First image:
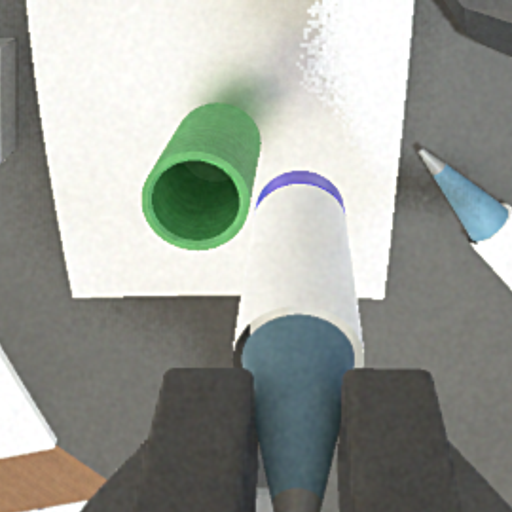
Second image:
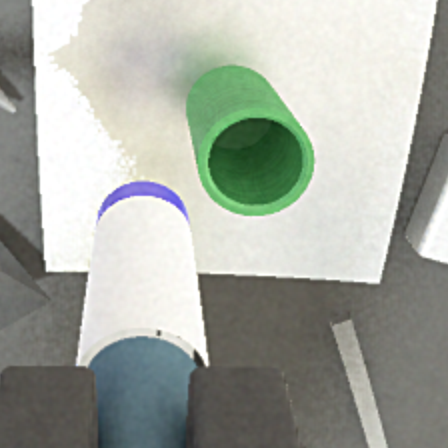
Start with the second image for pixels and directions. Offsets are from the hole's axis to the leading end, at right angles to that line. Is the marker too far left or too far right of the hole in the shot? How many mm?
Left, 25.3 mm

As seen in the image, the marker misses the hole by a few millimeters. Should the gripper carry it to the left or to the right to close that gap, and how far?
To the right, 25.3 mm
